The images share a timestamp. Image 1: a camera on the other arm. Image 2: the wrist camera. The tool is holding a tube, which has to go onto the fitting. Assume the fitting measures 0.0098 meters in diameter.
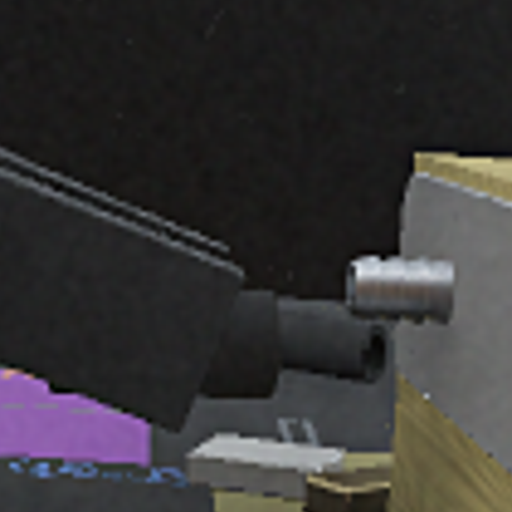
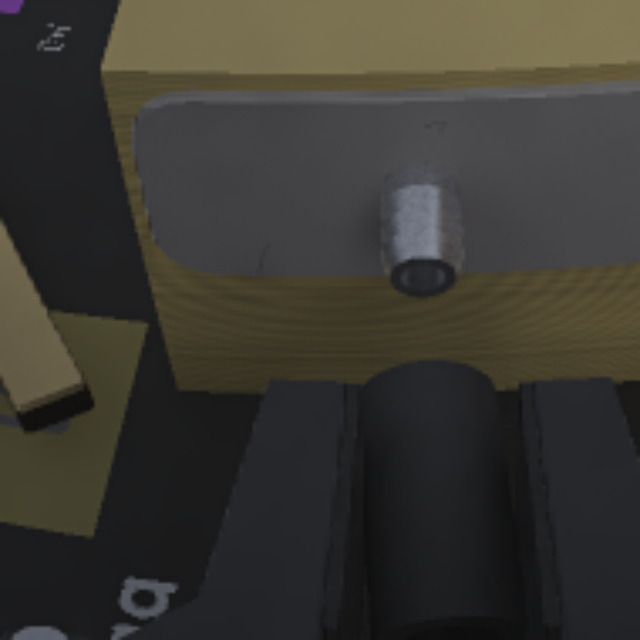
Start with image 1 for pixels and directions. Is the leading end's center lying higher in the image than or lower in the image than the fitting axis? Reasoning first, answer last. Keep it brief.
Leading end at (271, 344), fitting at (350, 288)
Gap along the axis ≈ 10.8 mm
Pushed straight on, it lands at (346, 348)
Its miss has a component of 60.4 px down in the image
Scale that way ≈ 7.03 px/mm
Offset = 60.4 / 7.03 = 8.6 mm
=> lower

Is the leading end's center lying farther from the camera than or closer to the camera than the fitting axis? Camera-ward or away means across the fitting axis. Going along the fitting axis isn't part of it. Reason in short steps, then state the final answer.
Image 1: leading end at (271, 344), fitting at (350, 288)
Image 2: leading end at (426, 395), fitting at (423, 277)
Let g be the gap along the axis, d the offset away from image 1's camera, and s the offset downward in image 1
s ≈ 8.6 mm
In image 1 it looks 10.9 mm out along the axis: 0.98 g + 0.19 d = 10.9
In image 2 it looks -0.1 mm across the axis (right is positive): -0.99 d + 0.13 s = -0.1
Solving: g = 10.9 mm, d = 1.2 mm
=> farther

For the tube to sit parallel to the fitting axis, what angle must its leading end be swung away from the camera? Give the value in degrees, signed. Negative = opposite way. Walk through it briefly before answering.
If it were straight, the tube would be seen about 82° from end-on
It's seen about 79° from end-on
Its back end leans 82 - 79 = 3° closer to the camera, so its leading end points farther from the camera
=> -3
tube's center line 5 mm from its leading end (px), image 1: (237, 343)
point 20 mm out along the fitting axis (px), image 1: (211, 280)
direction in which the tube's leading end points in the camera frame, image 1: [0.96, 0.05, 0.28]
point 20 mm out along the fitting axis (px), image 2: (428, 421)
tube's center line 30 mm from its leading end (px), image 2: (450, 631)
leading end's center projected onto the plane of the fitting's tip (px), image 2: (423, 321)
